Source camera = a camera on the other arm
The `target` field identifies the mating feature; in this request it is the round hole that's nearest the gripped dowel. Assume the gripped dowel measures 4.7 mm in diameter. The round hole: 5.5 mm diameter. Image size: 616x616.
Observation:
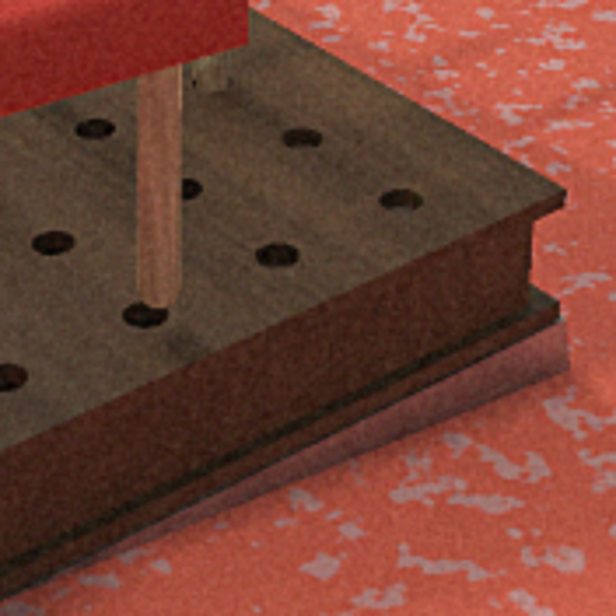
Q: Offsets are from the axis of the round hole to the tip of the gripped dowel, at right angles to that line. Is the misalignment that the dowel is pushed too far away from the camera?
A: No
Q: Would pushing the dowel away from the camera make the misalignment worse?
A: No
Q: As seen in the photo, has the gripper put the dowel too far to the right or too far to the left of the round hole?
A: It has put it too far to the right.
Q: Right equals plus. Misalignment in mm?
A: 1.6 mm
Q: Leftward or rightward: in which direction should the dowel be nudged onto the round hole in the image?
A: Leftward
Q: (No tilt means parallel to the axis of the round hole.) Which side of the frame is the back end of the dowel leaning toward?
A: Right
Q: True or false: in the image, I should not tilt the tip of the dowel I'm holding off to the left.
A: True
